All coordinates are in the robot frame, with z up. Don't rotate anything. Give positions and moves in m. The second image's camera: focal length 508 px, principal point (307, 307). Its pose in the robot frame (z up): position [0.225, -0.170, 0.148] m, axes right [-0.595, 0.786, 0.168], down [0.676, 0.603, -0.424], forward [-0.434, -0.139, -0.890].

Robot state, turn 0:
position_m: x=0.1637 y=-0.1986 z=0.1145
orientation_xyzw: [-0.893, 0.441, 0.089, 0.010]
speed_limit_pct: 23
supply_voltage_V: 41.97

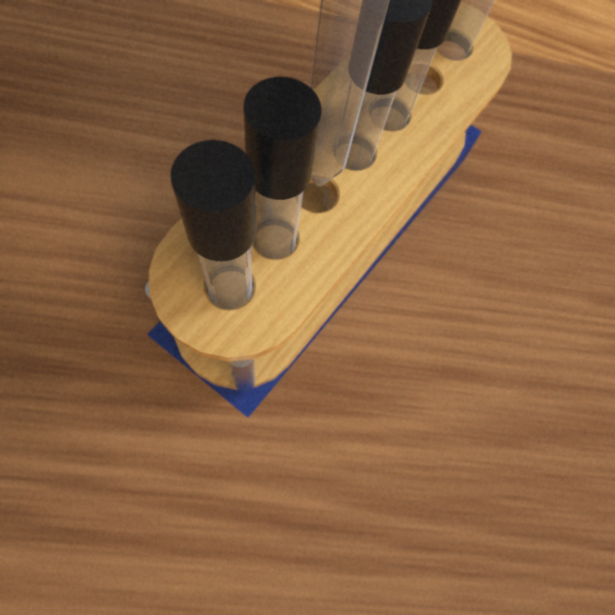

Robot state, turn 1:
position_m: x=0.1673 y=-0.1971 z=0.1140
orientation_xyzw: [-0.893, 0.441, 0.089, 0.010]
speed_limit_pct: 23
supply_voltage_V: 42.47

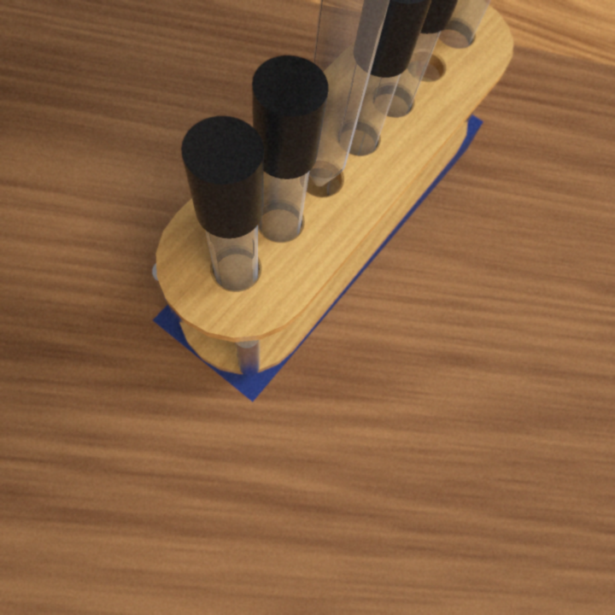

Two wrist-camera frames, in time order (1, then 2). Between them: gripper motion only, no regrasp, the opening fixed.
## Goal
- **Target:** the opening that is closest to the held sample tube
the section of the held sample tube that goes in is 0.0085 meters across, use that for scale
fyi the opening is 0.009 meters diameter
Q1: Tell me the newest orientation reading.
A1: [-0.893, 0.441, 0.089, 0.010]
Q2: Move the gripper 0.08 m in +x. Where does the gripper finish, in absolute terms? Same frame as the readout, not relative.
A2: x=0.2473 y=-0.1971 z=0.1140
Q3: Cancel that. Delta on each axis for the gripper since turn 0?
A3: x=0.0036 y=0.0015 z=-0.0005
